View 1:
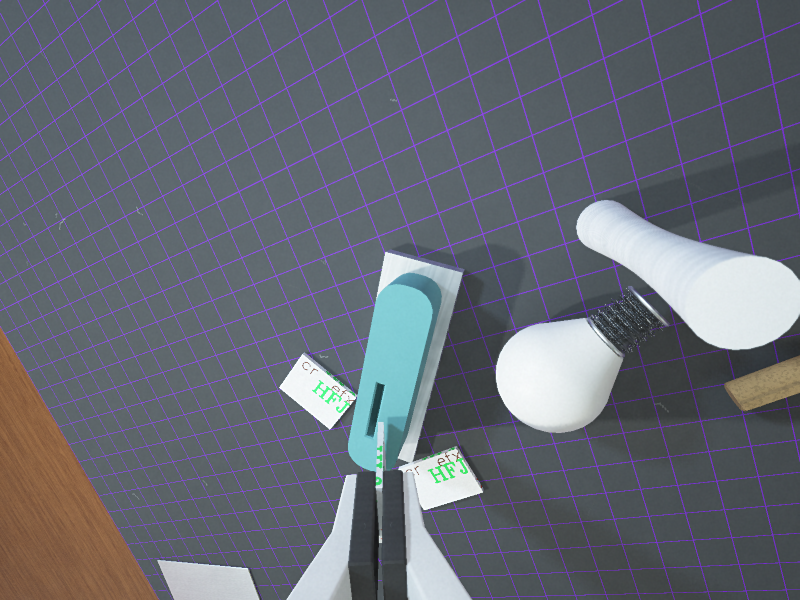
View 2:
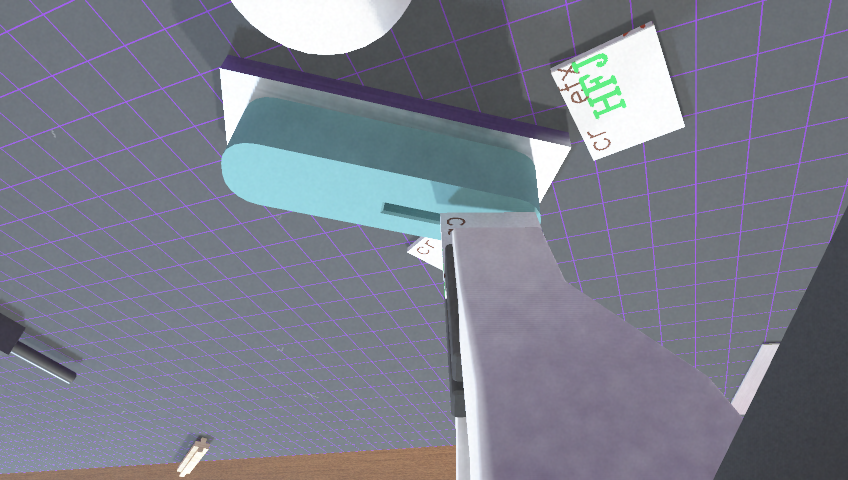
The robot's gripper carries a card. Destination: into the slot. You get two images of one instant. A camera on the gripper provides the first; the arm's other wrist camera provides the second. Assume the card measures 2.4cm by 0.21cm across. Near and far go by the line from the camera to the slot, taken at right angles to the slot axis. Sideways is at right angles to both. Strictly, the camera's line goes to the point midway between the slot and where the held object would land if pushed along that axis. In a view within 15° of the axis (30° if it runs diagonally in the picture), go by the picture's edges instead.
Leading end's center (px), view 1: [382, 446]
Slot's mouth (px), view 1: [374, 411]
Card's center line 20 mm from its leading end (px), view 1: [381, 486]
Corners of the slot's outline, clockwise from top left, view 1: [377, 383], [384, 385], [372, 438], [365, 436]
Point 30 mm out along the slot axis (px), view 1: [344, 461]
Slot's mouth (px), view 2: [430, 217]
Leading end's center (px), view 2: [487, 215]
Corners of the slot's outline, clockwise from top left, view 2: [384, 204], [478, 222], [475, 230], [382, 211]
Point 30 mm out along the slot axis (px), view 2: [422, 315]
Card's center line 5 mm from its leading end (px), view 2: [489, 225]
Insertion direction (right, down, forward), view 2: [0.07, -0.76, 0.65]
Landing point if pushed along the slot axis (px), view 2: [487, 211]
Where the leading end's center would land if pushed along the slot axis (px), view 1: [383, 444]

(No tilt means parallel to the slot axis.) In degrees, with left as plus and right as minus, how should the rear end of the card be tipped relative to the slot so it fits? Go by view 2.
+5°

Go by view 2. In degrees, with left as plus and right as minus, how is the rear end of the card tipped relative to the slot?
-5°

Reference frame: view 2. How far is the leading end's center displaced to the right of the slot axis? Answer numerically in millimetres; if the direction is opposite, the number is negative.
+14

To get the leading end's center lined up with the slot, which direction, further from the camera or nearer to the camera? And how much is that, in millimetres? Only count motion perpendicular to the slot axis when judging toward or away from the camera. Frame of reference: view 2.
3 mm further

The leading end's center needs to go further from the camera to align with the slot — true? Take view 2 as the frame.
Yes

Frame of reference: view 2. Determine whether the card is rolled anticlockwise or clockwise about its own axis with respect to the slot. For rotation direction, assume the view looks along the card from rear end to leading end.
Anticlockwise

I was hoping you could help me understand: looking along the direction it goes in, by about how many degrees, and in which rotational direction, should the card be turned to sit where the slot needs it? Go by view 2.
13° clockwise

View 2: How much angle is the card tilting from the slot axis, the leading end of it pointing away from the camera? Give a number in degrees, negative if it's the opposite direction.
+17

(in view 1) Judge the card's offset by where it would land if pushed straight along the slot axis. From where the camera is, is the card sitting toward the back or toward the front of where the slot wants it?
back

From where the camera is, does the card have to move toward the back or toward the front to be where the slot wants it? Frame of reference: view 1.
front
